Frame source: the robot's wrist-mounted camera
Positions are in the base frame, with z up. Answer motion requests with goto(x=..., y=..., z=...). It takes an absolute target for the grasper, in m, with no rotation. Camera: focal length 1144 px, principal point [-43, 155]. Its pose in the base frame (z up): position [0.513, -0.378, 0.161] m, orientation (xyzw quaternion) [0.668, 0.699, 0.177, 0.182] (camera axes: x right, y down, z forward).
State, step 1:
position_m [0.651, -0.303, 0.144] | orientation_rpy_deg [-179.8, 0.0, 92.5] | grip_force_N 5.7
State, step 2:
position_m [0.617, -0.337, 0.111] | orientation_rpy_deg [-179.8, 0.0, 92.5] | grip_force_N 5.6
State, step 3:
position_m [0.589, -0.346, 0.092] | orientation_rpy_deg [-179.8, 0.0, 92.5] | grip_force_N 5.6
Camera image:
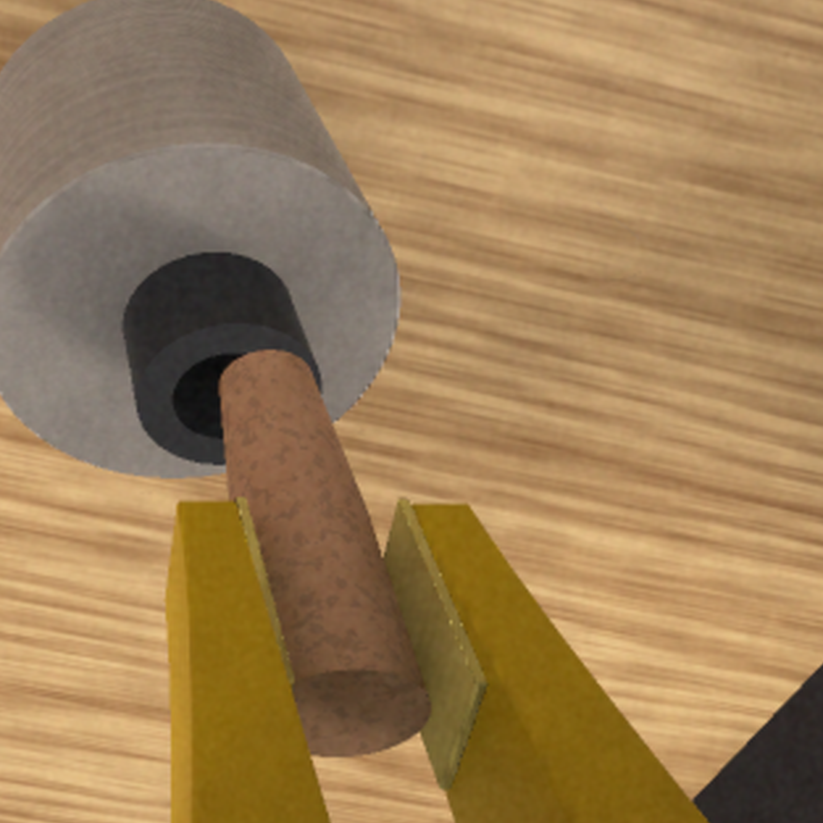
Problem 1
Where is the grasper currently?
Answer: [0.589, -0.346, 0.092]

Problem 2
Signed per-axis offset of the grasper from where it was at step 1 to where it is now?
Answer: [-0.062, -0.043, -0.052]

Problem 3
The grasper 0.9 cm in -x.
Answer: goto(x=0.580, y=-0.346, z=0.092)
